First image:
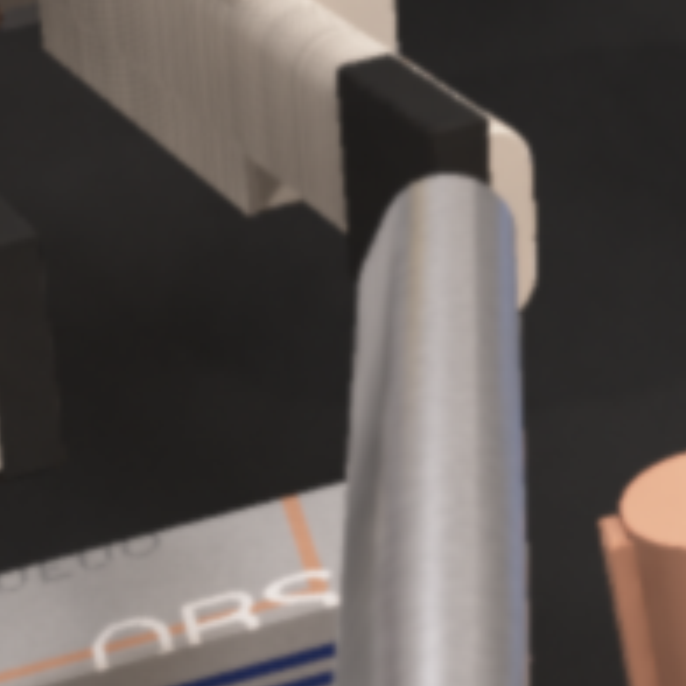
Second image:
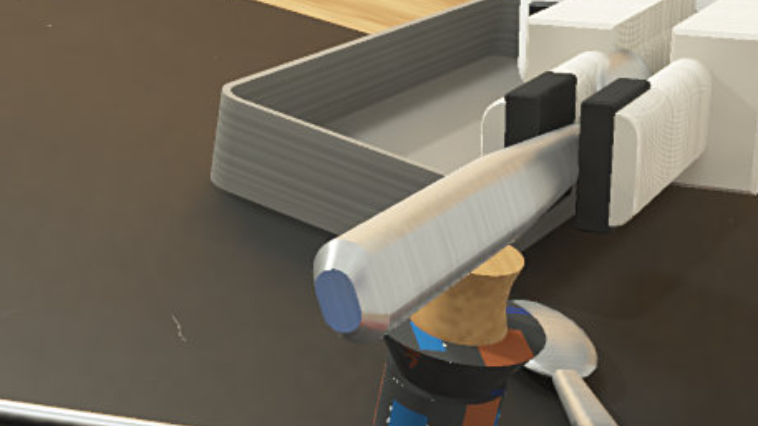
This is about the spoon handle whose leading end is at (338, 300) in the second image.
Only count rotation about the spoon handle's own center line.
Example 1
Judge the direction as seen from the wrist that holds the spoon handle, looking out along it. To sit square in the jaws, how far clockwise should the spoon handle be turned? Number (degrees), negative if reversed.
-20
